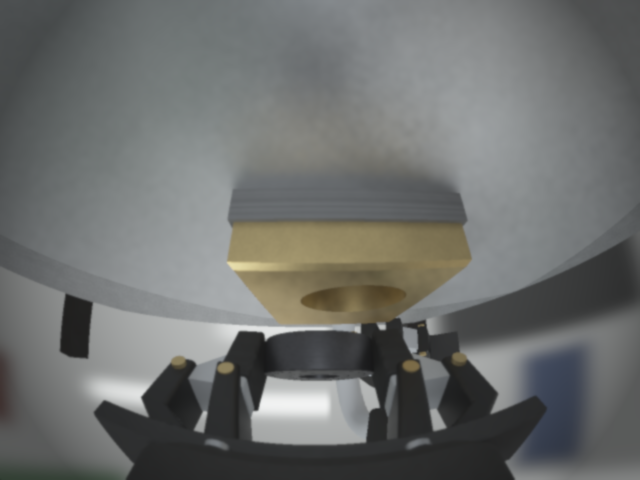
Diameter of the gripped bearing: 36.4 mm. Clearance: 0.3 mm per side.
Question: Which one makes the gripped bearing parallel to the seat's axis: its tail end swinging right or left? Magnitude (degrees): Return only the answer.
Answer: left, 1 deg
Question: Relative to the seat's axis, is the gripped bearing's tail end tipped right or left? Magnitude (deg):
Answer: right, 1 deg
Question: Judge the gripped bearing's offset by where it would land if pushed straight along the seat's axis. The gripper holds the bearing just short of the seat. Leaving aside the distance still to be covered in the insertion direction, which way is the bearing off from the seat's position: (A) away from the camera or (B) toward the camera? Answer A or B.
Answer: A
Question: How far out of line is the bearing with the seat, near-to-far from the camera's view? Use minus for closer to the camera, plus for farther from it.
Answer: +3.6 mm
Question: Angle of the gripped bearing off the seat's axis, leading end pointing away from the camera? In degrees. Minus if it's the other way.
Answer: 9
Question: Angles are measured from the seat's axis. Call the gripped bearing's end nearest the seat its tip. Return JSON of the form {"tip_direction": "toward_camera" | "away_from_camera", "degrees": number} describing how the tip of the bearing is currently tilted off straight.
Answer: {"tip_direction": "away_from_camera", "degrees": 9}
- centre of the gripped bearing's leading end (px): [318, 344]
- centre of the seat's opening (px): [353, 301]
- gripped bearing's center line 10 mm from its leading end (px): [319, 372]
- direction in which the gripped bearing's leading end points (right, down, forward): [-0.02, -0.79, 0.61]
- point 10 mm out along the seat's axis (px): [355, 329]
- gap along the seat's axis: 14.4 mm
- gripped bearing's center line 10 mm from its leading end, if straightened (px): [319, 372]
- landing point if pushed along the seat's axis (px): [318, 304]
